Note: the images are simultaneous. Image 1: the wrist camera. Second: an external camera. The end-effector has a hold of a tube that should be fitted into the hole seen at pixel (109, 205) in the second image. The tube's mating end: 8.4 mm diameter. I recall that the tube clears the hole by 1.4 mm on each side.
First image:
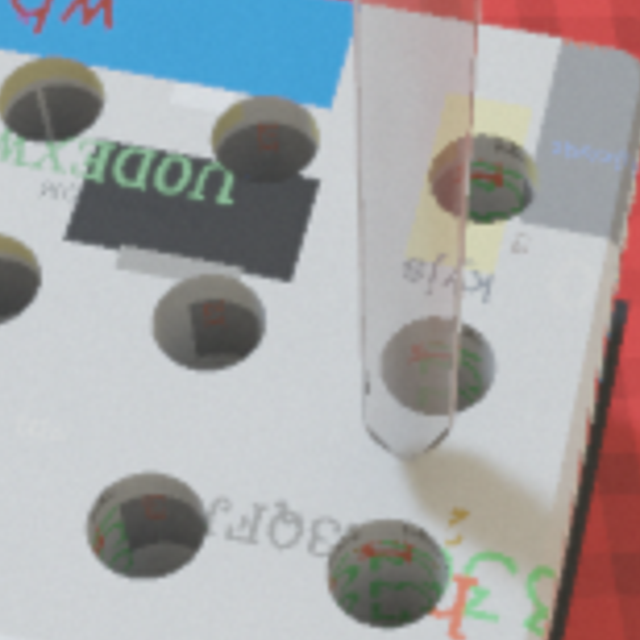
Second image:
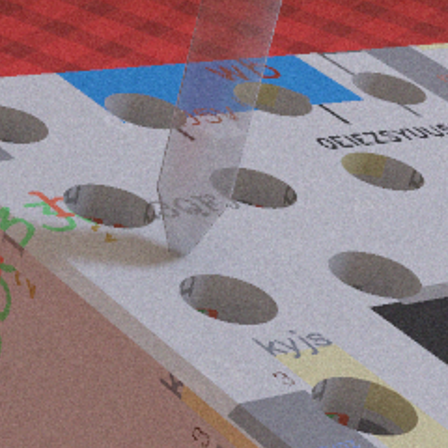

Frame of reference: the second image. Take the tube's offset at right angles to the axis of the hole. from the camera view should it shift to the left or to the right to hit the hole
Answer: to the left
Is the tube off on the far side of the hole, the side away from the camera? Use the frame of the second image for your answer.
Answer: No
